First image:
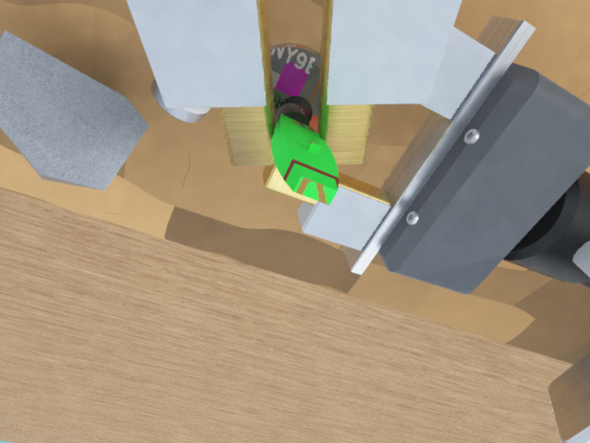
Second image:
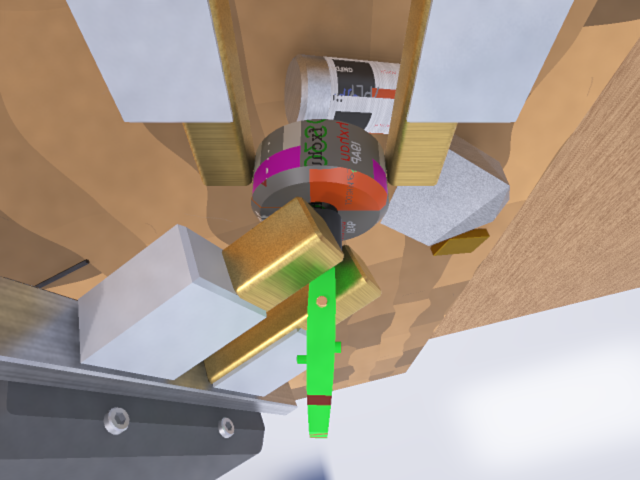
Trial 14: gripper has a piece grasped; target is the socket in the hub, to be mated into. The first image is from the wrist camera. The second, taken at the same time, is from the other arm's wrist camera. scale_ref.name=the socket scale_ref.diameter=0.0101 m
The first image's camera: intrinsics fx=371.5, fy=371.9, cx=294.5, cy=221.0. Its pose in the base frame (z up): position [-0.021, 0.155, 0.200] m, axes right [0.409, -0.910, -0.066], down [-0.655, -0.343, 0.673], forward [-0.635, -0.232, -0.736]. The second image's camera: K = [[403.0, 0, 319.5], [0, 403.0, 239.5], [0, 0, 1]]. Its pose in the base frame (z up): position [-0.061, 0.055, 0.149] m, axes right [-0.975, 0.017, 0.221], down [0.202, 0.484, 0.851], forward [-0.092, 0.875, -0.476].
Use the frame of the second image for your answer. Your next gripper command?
Swing the piece's back end 6.1° away from the camera, pivoting on its tip. Shift the piece 2 mm left and 1 mm towards the camera. Then guide it straight in.
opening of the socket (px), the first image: (295, 113)
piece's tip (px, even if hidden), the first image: (290, 117)
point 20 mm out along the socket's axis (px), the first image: (295, 132)
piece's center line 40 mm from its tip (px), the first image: (308, 171)
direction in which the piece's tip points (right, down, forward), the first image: [-0.11, -0.52, 0.85]
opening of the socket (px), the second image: (317, 212)
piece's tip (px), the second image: (324, 219)
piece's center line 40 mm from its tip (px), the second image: (319, 383)
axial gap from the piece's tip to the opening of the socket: 1 mm
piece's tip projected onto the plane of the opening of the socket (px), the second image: (324, 214)
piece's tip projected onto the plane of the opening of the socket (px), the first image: (290, 116)
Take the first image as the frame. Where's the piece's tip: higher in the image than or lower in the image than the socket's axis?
lower
